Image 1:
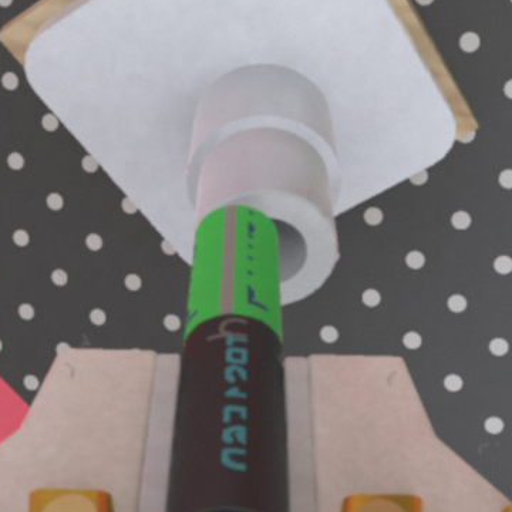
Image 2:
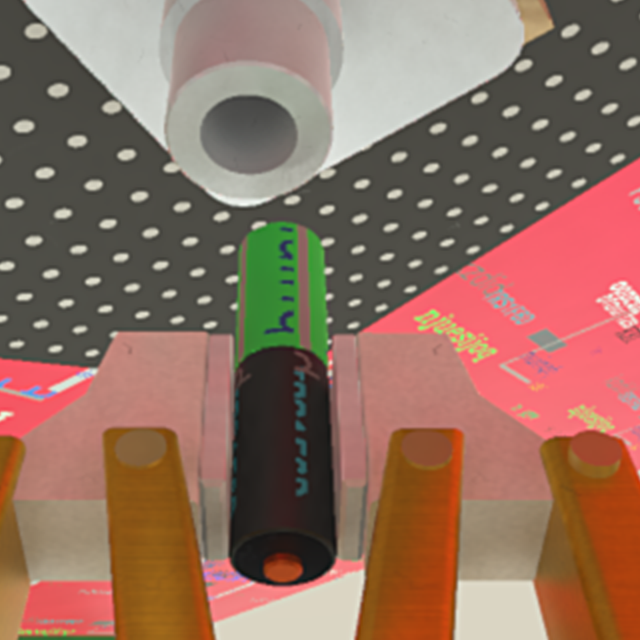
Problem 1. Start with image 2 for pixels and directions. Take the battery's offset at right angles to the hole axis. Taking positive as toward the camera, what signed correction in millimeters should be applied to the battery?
+9.9 mm
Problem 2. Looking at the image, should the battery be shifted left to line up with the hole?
Yes
